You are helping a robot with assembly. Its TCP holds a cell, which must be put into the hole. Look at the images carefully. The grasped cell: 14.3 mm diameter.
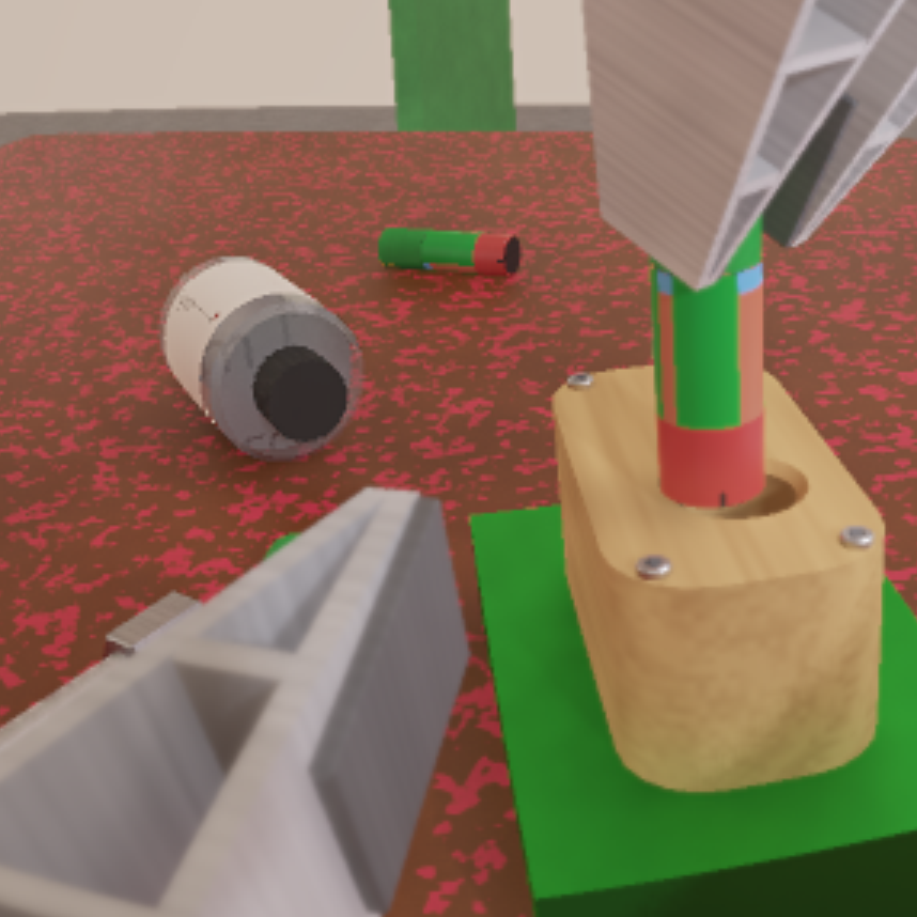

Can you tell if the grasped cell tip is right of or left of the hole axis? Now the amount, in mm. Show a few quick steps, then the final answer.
Leading end at (712, 485), hole at (738, 485)
Gap along the axis ≈ 1.7 mm
Pushed straight in, it lands at (712, 496)
Its miss has a component of 26.4 px left
Scale that way ≈ 7.32 px/mm
Offset = 26.4 / 7.32 = 3.6 mm
Answer: left, 3.6 mm

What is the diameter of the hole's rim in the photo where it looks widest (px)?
116 px

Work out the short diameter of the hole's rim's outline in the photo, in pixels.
52 px

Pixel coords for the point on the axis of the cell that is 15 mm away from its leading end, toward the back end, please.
(709, 383)

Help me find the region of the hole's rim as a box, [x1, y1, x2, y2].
[680, 460, 796, 513]

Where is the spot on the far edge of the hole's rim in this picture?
(737, 460)

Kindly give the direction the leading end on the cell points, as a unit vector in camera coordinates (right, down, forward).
[0.02, 0.95, 0.31]

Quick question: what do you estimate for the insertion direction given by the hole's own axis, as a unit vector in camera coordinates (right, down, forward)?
[0.02, 0.95, 0.31]

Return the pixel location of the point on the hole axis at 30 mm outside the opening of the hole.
(734, 278)

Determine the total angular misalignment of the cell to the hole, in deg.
0 degrees
